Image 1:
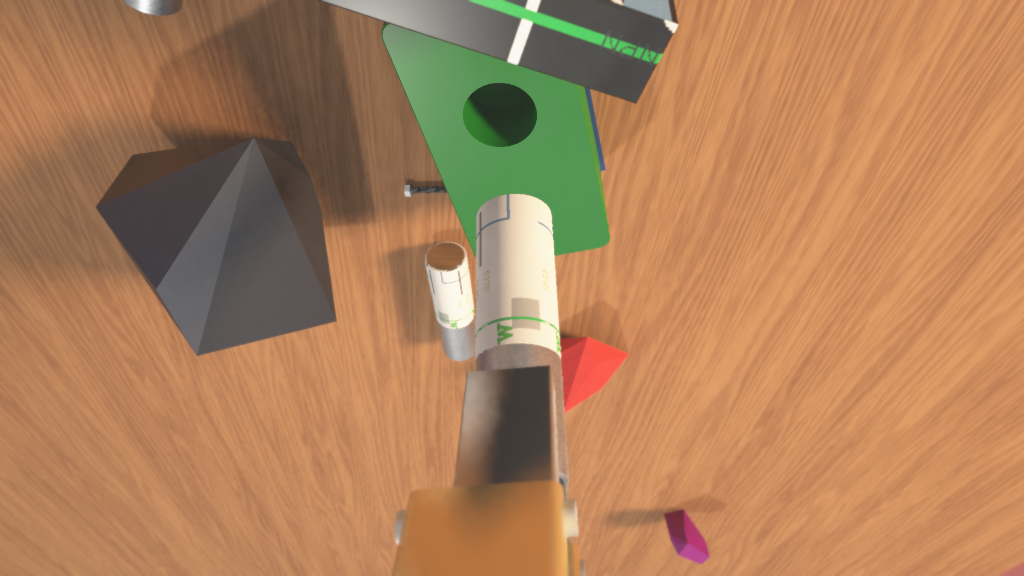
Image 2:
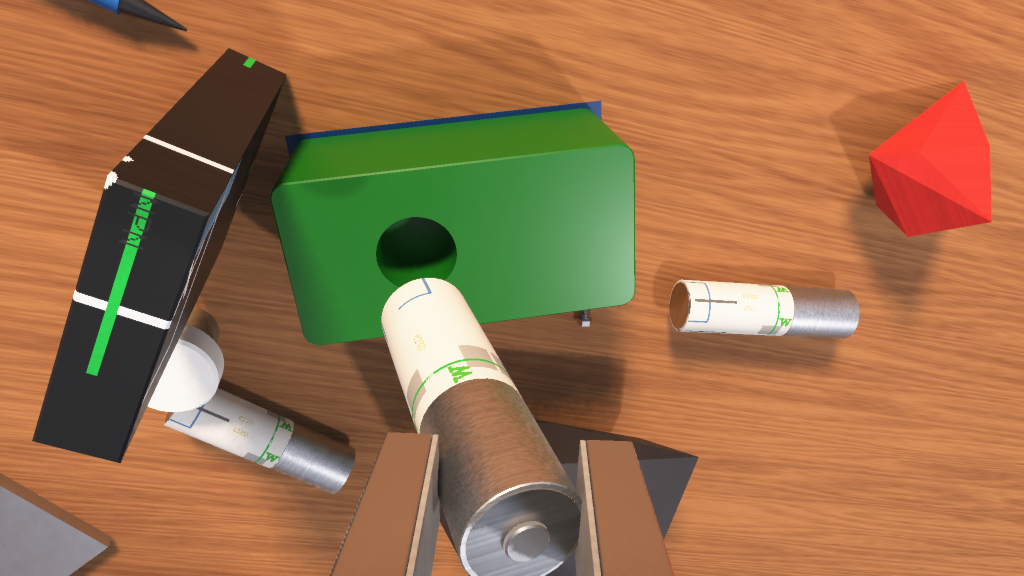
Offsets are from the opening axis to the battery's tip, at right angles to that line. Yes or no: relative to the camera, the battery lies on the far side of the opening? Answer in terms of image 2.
No
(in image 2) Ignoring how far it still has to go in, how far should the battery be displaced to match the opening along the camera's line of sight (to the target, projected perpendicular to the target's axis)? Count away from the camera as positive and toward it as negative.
+4 mm
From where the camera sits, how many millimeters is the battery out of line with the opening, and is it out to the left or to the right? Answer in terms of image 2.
1 mm, to the right
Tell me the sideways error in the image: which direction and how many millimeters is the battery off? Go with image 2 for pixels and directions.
Right, 1 mm
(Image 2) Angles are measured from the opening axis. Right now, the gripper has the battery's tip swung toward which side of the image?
Left
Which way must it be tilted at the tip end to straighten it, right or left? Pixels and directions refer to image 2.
right
